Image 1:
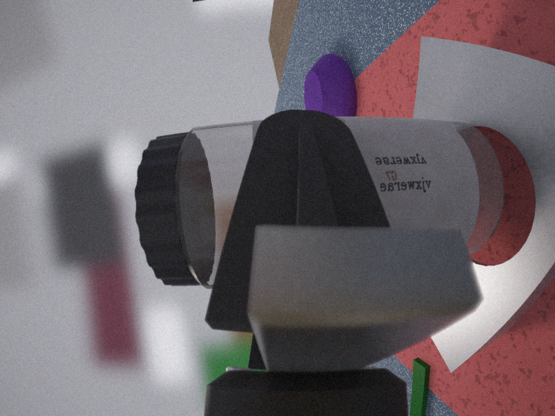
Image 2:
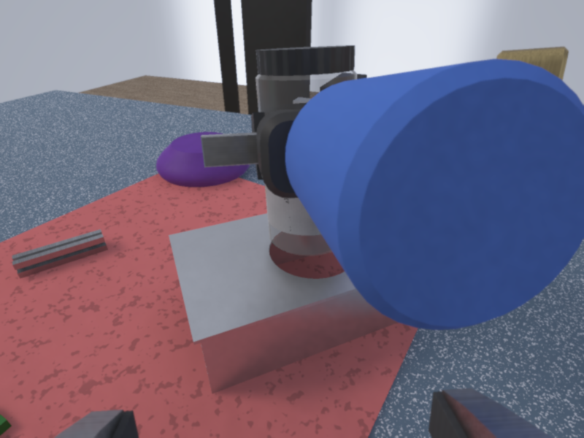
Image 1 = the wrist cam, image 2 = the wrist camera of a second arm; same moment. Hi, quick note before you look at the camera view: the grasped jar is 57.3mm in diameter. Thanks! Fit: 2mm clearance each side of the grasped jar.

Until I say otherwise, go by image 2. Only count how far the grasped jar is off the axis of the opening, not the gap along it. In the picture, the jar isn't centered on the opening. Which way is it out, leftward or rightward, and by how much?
Leftward, 2.3 mm

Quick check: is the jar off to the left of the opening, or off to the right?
It's off to the left.

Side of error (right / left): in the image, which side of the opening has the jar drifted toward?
Left

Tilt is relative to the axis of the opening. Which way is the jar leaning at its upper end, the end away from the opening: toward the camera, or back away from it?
Back away from it

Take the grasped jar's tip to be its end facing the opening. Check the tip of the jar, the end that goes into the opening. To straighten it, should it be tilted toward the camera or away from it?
Away from it

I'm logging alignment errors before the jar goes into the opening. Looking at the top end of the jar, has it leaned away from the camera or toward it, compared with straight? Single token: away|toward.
away

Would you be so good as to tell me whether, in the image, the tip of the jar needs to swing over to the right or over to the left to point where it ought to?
It needs to swing 3° over to the left.

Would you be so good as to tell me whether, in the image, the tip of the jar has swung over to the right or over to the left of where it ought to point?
It has swung 3° over to the right.

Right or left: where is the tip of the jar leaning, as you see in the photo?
right

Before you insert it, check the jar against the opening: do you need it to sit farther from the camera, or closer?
Closer

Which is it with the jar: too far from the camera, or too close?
Too far from the camera, 6.9 mm.

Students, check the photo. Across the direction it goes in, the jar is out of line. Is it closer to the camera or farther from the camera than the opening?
Farther
